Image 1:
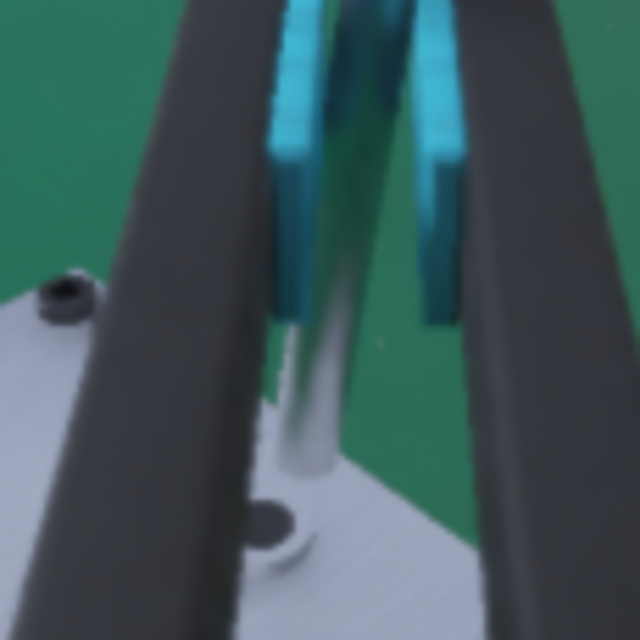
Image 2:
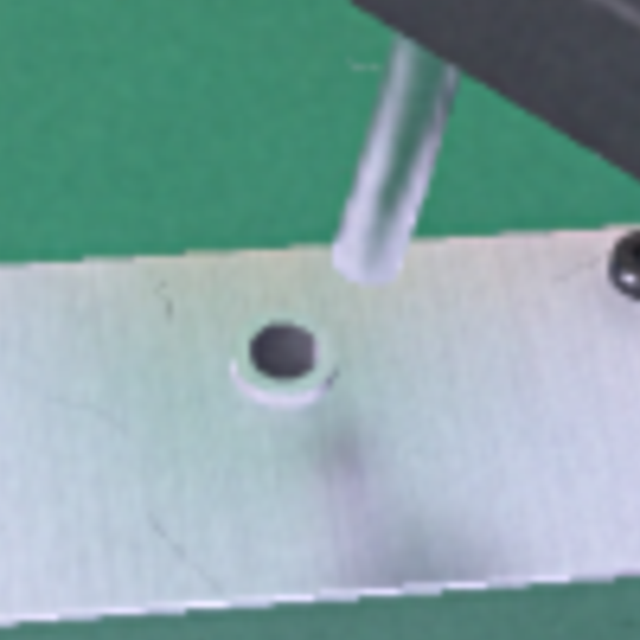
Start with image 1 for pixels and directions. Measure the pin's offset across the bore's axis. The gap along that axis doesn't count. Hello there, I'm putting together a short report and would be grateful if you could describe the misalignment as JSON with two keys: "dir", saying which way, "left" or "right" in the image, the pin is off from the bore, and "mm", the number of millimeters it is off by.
{"dir": "right", "mm": 3.7}
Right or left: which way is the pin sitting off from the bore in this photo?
right
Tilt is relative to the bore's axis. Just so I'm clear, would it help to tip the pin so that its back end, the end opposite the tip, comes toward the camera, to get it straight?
No
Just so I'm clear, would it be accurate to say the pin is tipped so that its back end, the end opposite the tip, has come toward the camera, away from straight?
Yes
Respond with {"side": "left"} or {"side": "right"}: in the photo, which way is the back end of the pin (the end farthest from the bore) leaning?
{"side": "right"}
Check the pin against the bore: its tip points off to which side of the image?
Left
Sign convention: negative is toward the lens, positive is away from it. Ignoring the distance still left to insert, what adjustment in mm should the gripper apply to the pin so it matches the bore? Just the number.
4.7
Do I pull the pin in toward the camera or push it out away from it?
Push it out away from the camera, 4.7 mm.
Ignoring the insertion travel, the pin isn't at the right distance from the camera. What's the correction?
Move it farther from the camera.
